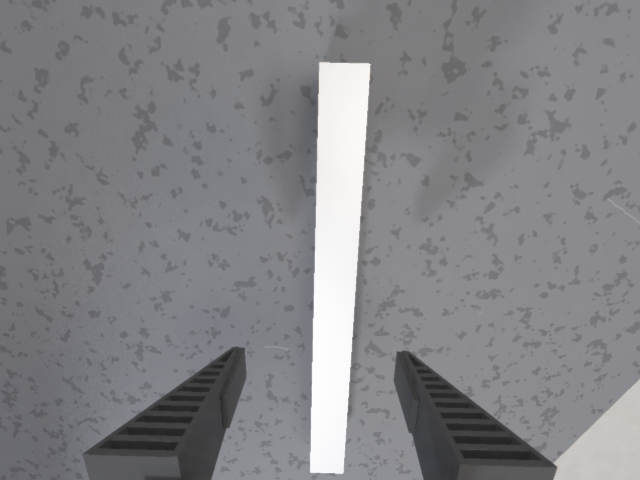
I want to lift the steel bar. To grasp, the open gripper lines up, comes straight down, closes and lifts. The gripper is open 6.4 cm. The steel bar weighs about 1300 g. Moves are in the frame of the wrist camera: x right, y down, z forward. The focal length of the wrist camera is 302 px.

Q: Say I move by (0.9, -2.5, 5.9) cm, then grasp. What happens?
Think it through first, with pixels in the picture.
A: Open fingertips: (283, 284) and (385, 286)
Their height above the table: 0.7 cm
Way in: clear.
The fingers overlap it by 2.4 cm from their tips.
Width at the pads: 2.2 cm
Once gripped, the pads press on it head-on.
Weight: about 1300 g
Center of mass: (333, 298), 0.5 cm horizontally from the middle of where it's gripped
The pads can hold that.
Answer: It's held firmly, and lifts cleanly.

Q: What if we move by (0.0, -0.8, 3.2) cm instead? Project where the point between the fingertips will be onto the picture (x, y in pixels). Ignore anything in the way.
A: (320, 324)

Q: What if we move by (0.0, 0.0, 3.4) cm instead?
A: (320, 338)
